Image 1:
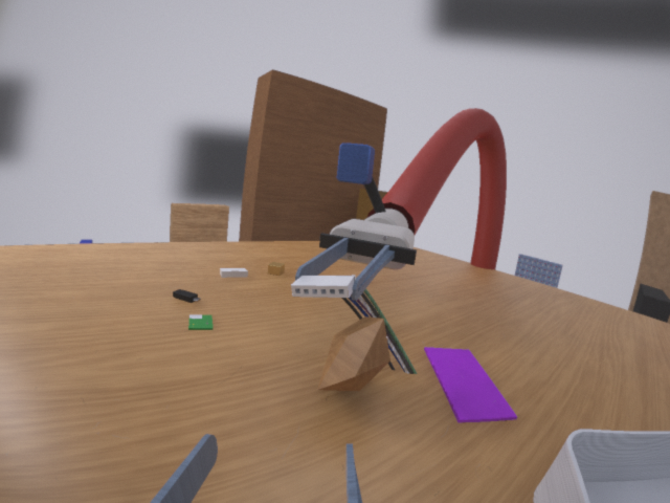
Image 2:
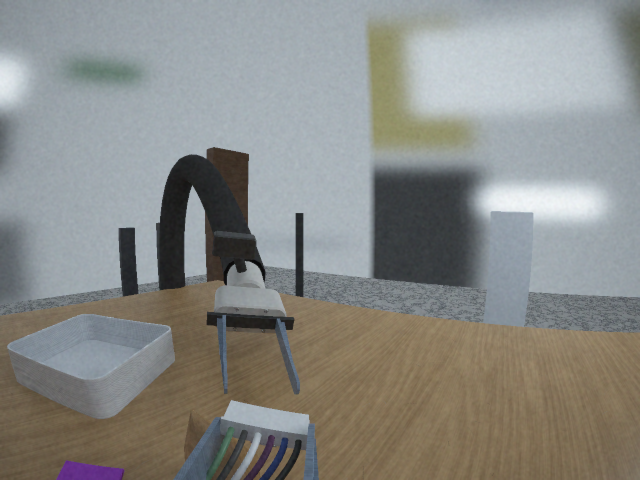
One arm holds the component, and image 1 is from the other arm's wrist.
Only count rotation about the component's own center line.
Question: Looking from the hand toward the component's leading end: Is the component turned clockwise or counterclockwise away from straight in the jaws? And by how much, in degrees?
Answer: clockwise, 11 degrees

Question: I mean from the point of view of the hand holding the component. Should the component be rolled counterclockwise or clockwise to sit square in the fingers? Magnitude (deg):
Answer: counterclockwise, 11 degrees

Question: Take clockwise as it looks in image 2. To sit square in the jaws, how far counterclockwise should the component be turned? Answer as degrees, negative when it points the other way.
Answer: 11

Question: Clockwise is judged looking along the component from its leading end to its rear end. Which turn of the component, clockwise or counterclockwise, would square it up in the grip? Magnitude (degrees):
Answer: clockwise, 11 degrees

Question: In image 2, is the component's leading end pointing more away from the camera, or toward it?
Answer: away
